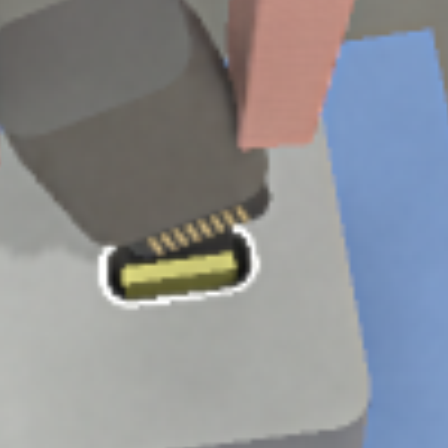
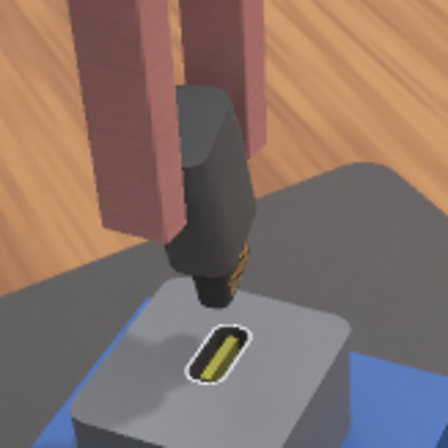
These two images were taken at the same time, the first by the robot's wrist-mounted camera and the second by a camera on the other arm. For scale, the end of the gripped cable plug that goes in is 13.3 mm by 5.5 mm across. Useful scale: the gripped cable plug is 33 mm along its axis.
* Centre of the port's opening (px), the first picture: (178, 265)
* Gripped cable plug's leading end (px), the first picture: (197, 211)
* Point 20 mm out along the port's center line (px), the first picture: (168, 181)
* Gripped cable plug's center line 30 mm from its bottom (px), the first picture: (97, 73)
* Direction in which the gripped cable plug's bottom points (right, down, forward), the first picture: [0.36, 0.32, 0.88]
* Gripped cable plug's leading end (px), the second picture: (224, 276)
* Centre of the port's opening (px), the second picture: (218, 353)
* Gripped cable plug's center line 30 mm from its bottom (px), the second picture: (189, 142)
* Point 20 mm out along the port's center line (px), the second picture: (210, 258)
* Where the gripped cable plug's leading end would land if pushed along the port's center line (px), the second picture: (230, 347)
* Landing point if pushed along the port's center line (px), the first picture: (202, 272)

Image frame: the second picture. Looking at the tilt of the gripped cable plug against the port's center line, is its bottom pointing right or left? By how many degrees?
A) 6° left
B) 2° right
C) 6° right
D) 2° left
C

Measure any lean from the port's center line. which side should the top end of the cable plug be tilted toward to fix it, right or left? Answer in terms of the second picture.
right

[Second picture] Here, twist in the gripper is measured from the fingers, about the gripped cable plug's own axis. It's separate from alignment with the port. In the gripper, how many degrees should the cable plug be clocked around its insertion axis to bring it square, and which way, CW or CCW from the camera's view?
10° CW

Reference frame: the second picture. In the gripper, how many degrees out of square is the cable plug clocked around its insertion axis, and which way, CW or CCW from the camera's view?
10° CCW

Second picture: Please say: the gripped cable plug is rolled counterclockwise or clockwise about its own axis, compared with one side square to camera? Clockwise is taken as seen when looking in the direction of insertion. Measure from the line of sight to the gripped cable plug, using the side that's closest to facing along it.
Clockwise

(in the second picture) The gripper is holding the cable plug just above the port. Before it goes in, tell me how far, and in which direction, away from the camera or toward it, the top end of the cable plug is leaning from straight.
11 degrees, toward the camera

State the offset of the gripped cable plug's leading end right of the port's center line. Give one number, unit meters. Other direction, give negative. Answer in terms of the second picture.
+0.002

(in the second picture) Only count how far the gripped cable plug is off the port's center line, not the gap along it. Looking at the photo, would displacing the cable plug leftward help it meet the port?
Yes

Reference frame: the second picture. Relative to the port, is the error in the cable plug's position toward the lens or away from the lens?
Away from the lens

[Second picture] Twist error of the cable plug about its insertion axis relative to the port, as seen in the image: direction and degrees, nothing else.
counterclockwise 8°

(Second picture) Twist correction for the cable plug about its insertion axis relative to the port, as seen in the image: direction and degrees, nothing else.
clockwise 8°
